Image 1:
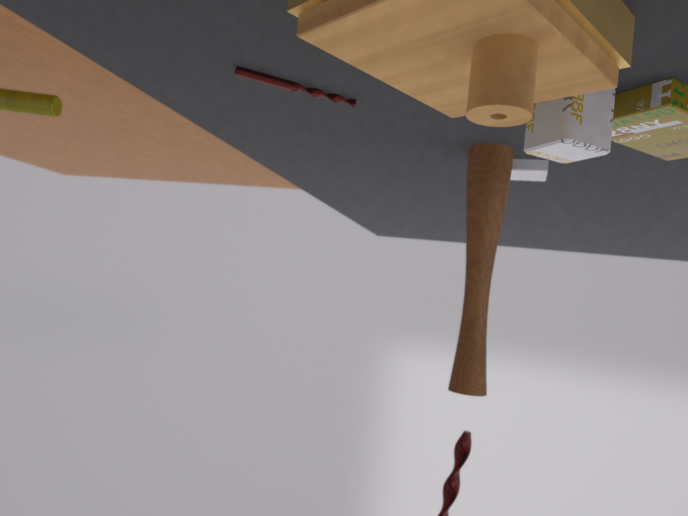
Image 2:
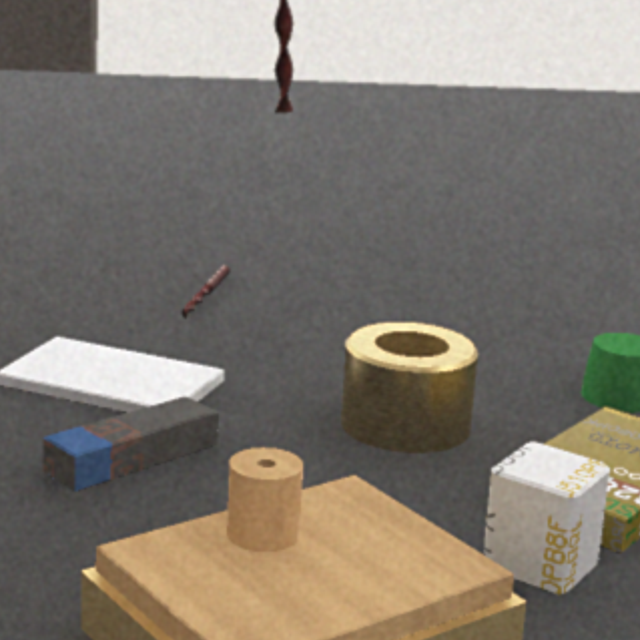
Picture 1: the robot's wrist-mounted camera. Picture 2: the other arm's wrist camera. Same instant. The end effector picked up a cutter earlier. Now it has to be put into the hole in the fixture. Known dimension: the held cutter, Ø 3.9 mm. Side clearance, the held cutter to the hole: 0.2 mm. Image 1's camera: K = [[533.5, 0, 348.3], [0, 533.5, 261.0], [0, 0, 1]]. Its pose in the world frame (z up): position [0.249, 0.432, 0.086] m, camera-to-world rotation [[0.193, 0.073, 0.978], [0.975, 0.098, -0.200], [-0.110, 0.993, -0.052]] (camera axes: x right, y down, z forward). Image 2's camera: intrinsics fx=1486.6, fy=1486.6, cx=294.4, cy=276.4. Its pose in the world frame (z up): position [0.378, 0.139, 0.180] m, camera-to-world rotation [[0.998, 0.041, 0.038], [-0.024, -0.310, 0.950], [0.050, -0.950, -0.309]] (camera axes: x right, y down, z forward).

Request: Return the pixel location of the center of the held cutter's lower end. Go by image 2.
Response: [284, 111]
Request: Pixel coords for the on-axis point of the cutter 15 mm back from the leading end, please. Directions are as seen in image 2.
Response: [283, 41]
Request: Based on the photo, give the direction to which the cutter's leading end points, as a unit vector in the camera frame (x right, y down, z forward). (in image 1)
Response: [0.30, -0.95, 0.07]
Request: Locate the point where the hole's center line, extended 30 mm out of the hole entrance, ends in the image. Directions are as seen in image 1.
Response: [487, 234]
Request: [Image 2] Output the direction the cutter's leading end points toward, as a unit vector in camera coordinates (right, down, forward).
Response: [0.00, 0.88, 0.48]
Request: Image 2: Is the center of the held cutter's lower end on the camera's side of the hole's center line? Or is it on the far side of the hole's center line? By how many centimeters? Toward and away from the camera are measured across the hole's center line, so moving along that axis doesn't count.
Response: 0.0 cm
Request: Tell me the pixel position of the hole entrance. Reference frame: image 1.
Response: [498, 116]
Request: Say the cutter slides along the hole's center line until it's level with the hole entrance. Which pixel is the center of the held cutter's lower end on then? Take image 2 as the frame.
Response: [266, 463]
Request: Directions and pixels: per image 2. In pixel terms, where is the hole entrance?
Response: [266, 463]
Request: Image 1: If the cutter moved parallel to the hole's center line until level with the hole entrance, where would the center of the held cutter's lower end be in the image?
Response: [498, 116]
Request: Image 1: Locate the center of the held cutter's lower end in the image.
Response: [467, 432]
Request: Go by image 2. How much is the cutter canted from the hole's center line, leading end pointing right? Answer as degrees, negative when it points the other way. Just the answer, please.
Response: 2.8
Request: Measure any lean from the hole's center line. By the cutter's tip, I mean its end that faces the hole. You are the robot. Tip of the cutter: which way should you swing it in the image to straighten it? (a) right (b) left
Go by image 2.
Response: b
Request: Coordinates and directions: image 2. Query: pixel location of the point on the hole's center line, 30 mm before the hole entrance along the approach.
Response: [272, 336]
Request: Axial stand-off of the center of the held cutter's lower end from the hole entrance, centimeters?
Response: 7.9 cm
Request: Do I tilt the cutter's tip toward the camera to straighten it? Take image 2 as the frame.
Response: Yes.
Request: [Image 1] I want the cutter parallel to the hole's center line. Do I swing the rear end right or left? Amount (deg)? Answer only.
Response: 10.3 deg right
